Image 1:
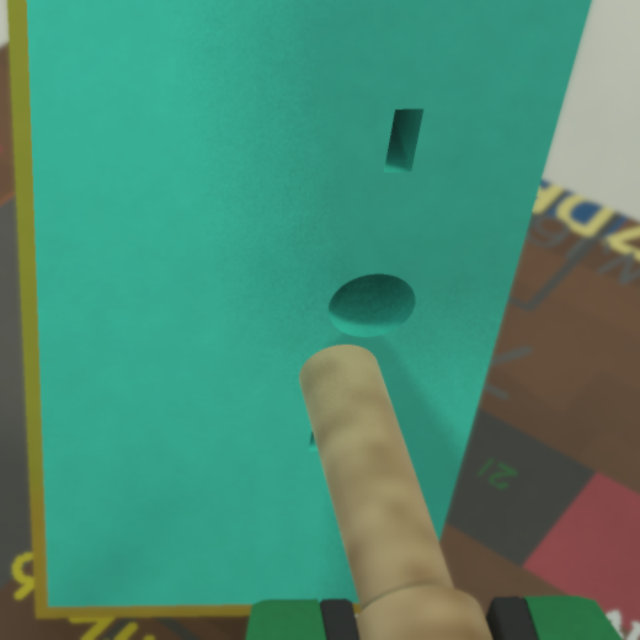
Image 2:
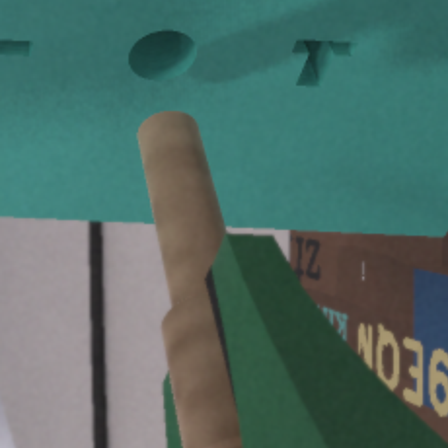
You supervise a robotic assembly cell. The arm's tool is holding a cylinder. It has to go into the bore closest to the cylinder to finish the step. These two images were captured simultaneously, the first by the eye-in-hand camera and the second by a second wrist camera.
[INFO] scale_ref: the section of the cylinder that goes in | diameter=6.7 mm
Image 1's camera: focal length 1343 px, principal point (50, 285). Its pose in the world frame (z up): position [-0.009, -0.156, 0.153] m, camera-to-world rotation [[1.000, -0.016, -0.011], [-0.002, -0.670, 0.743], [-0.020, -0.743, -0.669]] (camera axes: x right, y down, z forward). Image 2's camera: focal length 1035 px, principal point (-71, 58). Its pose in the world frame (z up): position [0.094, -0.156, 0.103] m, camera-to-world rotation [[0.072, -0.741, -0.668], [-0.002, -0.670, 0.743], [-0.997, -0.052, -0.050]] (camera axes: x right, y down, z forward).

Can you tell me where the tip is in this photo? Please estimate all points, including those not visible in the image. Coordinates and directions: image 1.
(338, 373)

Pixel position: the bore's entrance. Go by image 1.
(371, 306)

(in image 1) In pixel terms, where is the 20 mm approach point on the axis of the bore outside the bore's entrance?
(418, 481)

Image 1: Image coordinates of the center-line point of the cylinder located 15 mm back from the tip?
(380, 511)

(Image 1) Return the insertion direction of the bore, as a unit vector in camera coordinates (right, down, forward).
[0.00, -0.67, 0.74]

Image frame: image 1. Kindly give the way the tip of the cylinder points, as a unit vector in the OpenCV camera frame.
[-0.05, -0.65, 0.76]

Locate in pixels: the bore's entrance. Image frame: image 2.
(162, 55)

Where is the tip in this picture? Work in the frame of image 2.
(168, 133)

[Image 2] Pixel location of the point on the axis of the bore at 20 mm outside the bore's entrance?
(196, 190)

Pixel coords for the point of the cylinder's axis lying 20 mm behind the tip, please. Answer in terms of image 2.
(201, 277)

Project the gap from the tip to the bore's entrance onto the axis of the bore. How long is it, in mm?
8 mm

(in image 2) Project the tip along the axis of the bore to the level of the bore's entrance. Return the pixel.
(155, 82)

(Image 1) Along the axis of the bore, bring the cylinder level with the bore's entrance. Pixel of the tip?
(323, 308)

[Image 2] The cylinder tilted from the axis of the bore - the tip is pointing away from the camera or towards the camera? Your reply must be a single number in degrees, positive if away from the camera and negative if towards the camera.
+3

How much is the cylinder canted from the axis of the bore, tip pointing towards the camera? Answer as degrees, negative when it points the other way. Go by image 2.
-3

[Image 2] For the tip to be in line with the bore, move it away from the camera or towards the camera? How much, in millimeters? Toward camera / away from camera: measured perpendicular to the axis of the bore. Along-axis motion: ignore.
4 mm towards

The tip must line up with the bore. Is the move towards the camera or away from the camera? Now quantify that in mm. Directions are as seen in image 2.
4 mm towards

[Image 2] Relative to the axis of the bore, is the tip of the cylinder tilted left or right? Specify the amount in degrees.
0 deg
